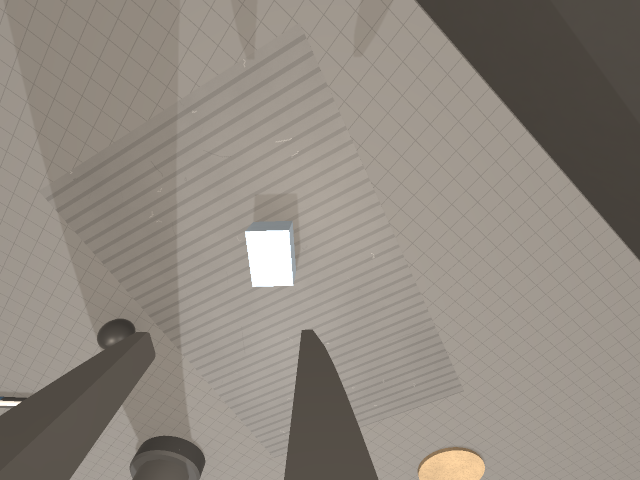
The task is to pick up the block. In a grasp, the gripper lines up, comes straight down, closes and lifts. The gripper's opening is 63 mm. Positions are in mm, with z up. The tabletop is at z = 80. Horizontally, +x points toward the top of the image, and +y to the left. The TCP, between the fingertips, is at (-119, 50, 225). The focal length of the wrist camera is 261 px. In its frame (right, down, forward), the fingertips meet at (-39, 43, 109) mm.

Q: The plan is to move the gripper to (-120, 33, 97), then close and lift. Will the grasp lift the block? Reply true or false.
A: false

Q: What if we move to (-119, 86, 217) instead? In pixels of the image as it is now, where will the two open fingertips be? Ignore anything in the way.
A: (83, 331) and (223, 328)

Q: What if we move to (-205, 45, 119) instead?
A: (248, 336) and (317, 335)
